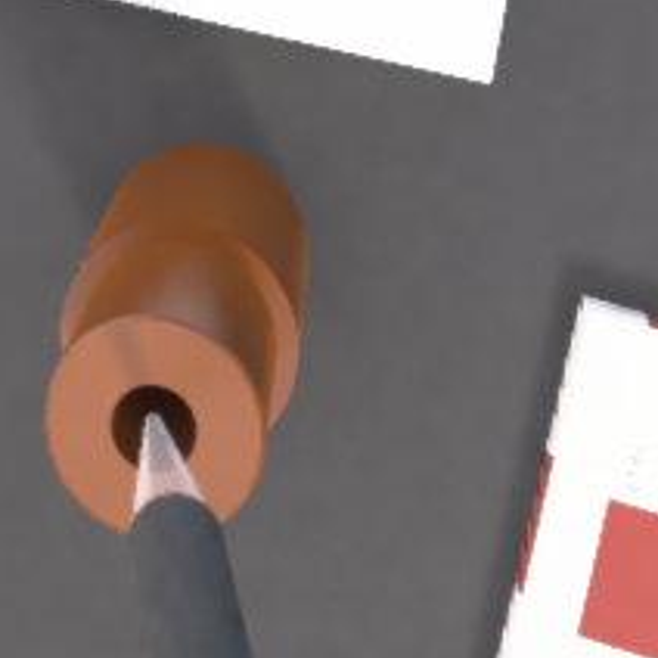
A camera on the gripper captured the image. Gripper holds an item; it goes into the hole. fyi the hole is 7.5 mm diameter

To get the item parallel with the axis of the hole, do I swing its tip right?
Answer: Yes

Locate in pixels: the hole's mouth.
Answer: x=153, y=428

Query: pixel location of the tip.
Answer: x=153, y=421

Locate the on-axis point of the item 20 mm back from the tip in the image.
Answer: x=174, y=536

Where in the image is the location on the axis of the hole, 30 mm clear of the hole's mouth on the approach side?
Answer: x=104, y=603

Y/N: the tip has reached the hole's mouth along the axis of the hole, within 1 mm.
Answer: Yes

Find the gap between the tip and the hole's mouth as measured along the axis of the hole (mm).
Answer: 0.3

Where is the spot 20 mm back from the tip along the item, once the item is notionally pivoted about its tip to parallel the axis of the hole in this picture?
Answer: x=122, y=529

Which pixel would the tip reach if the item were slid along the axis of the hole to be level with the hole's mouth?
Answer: x=153, y=420

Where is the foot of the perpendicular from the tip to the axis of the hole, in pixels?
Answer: x=153, y=430

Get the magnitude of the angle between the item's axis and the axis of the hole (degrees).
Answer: 11
